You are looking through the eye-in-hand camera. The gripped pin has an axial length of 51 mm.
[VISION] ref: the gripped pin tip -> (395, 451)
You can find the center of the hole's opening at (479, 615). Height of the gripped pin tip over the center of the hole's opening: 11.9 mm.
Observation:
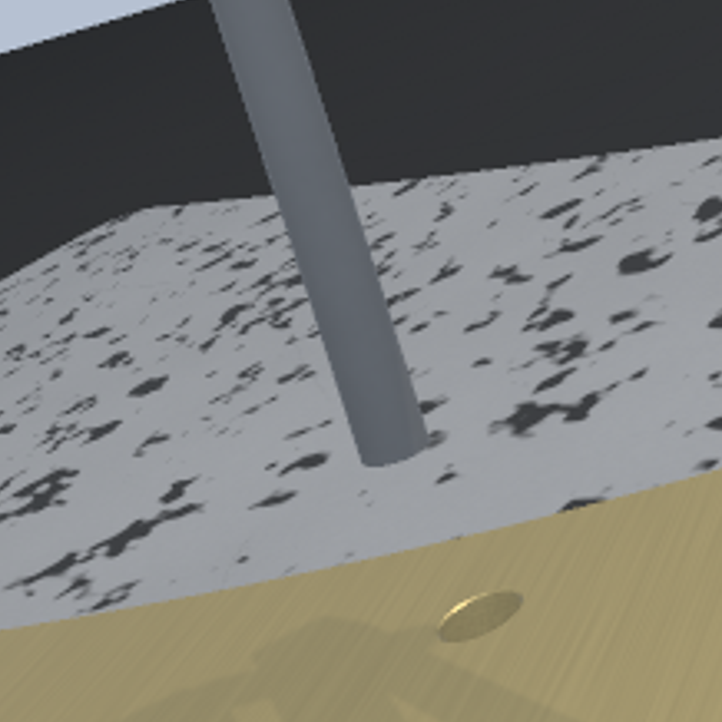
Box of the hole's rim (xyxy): [438, 589, 521, 641]
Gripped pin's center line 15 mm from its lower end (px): (318, 210)
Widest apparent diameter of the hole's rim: 90 px
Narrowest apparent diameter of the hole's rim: 36 px
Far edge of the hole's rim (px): (471, 599)
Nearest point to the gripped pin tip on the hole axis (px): (399, 448)
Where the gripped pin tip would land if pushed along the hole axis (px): (476, 618)
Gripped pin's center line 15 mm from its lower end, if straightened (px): (286, 224)

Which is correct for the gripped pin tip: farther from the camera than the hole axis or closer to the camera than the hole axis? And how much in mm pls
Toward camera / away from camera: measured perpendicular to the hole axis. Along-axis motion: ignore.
0.2 mm closer

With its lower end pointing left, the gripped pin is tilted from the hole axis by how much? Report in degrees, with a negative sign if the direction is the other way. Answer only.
+8
